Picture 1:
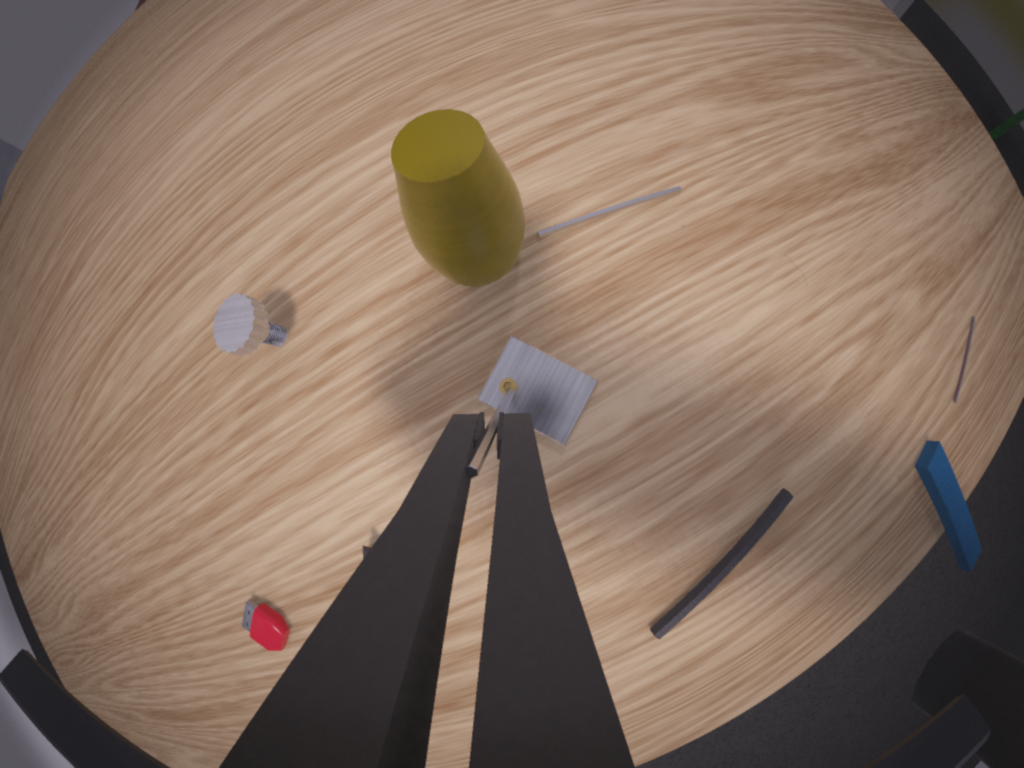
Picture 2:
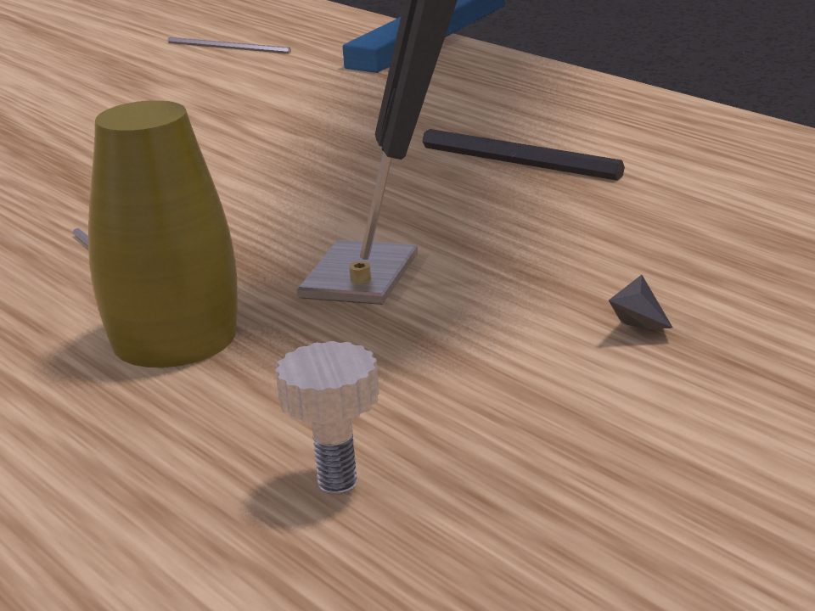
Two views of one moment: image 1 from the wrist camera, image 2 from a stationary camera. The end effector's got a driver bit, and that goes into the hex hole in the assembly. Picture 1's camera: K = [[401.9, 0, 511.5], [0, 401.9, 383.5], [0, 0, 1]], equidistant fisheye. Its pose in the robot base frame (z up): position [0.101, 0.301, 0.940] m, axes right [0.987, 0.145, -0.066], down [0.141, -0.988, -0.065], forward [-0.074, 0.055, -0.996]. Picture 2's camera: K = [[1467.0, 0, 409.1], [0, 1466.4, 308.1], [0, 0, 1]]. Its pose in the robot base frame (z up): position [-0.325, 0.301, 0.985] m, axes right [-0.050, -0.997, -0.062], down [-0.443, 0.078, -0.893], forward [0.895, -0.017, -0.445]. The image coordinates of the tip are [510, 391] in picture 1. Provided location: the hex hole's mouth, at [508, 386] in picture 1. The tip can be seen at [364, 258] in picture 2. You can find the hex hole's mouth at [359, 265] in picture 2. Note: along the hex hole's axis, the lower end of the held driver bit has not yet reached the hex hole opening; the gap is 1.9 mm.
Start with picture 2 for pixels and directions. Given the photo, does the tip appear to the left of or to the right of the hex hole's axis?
Right
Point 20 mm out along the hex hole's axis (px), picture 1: [503, 382]
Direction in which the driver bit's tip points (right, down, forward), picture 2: [-0.21, 0.88, 0.43]
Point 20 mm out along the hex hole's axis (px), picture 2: [354, 206]
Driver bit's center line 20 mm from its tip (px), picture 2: [377, 199]
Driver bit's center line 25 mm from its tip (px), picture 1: [501, 410]
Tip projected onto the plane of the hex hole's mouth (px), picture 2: [364, 263]

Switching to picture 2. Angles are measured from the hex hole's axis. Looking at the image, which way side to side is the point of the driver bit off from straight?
Left

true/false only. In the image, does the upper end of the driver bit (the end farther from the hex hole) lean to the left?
false
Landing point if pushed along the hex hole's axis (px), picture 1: [510, 391]

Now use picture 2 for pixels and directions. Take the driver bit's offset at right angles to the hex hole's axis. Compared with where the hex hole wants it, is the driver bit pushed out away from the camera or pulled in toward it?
Pushed out

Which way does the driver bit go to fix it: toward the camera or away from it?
Toward the camera, 1.2 mm.
